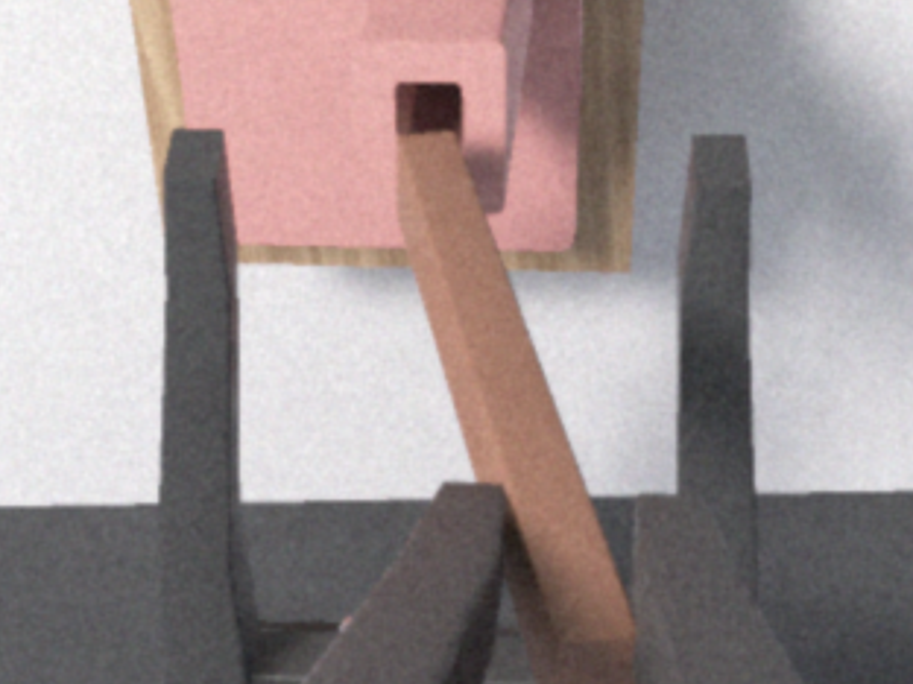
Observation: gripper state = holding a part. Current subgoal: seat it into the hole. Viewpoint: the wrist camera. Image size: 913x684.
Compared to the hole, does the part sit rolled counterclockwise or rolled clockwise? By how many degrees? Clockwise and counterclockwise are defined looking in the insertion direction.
clockwise, 2°
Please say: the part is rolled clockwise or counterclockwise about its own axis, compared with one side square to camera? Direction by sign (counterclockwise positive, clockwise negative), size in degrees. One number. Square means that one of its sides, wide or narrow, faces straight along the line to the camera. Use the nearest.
-16
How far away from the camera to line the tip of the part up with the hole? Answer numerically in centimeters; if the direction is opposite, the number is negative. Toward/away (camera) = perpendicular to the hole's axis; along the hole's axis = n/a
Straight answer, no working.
-0.30
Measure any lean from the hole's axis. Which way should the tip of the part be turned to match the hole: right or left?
Right
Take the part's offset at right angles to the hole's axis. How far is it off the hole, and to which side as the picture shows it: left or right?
0.8 mm to the right
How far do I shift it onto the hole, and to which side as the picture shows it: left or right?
0.8 mm to the left
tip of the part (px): [426, 176]
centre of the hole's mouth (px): [429, 130]
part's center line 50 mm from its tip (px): [511, 433]
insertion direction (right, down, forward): [0.11, -0.63, 0.76]
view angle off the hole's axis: 27°
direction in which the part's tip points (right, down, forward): [-0.16, -0.66, 0.73]
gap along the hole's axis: 0.60 cm
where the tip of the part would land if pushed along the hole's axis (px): [431, 153]
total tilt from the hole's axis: 16°
